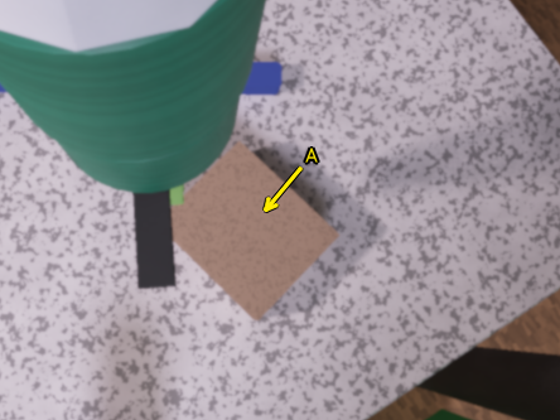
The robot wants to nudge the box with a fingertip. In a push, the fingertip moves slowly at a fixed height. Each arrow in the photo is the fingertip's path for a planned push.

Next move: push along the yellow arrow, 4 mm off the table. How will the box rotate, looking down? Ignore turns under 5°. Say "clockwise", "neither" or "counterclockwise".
neither
